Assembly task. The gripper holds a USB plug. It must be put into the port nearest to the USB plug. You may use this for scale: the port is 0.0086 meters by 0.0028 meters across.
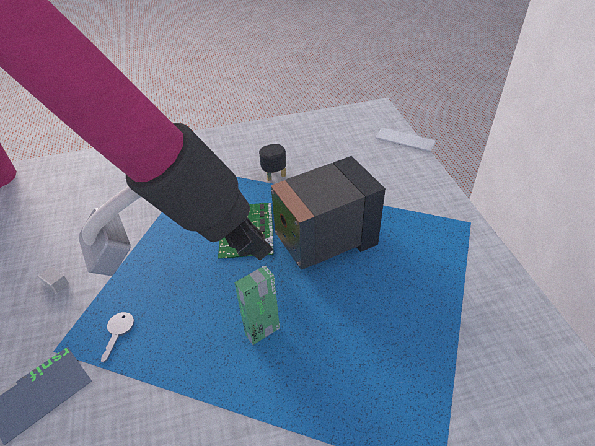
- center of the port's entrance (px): (284, 235)
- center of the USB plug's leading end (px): (270, 240)
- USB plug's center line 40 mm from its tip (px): (239, 252)
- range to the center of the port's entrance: 54.5 cm
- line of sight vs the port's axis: 74.0 degrees
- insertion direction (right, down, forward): [0.88, -0.35, 0.31]
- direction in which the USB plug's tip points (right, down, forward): [0.88, -0.35, 0.32]
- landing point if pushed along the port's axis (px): (284, 234)
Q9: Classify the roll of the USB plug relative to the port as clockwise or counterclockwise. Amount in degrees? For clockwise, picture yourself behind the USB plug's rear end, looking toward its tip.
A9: Unclear from this view: somewhere between 24.0 degrees clockwise and 41.0 degrees counterclockwise. A closer look or another angle would help.
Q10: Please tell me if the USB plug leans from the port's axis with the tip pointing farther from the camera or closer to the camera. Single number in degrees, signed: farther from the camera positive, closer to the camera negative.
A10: 0.4
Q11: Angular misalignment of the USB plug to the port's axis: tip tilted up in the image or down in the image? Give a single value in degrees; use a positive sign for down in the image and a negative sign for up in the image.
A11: -0.2
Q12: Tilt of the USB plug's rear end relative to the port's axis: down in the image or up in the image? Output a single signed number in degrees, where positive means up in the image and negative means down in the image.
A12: -0.2
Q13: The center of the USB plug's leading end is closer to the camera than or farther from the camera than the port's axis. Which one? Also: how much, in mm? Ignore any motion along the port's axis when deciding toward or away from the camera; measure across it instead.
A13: Hard to tell from this view: probably between 15.0 mm closer and 3.0 mm farther. I'd look again from closer, or from another side.
